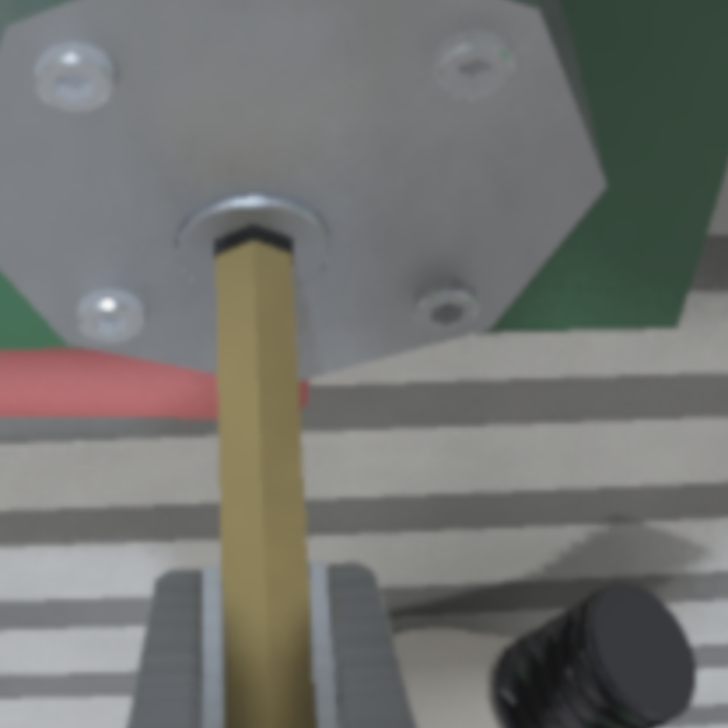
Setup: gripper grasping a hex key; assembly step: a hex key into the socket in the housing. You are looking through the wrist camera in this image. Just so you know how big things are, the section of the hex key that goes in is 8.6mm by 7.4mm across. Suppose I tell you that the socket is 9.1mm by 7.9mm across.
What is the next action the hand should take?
It's lined up and straight, so push it straight in.
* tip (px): (254, 265)
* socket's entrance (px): (253, 253)
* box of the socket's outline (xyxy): [213, 225, 293, 280]
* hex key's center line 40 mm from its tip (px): (266, 630)
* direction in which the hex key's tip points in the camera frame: [-0.03, -0.84, 0.54]
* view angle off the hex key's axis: 50 degrees
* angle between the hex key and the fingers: 21 degrees
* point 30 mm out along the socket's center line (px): (262, 513)
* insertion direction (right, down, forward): [-0.03, -0.84, 0.54]
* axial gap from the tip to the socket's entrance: 1.6 mm
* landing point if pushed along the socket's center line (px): (253, 253)
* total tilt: 0 degrees
